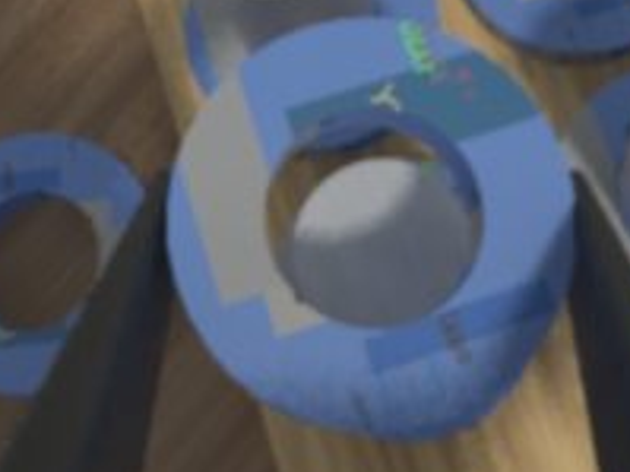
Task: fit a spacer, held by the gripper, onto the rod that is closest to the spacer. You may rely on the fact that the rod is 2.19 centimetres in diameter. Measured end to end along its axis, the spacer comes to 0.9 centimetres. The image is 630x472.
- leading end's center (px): (365, 228)
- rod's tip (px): (382, 248)
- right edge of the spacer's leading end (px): (556, 231)
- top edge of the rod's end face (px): (382, 159)
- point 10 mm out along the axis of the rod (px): (376, 234)
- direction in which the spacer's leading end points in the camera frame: [-0.11, 0.33, 0.94]
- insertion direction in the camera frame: [0.08, 0.35, 0.93]

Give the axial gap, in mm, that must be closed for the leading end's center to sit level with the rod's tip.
Unclear from nearly end-on: probably 16 to 35 mm. A side view would settle it.
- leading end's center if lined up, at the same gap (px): (368, 217)
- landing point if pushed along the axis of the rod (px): (380, 258)

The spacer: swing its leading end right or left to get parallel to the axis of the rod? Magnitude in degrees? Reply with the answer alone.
11° right

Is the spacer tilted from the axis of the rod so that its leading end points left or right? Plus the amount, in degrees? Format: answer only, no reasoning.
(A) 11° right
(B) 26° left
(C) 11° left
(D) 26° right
C

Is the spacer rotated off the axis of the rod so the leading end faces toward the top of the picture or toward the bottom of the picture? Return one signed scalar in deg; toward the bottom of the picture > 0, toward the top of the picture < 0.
-1

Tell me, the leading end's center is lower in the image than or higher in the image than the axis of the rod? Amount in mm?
1.1 mm lower

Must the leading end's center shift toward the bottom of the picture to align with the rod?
no

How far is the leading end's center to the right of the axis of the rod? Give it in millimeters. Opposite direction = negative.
-0.3
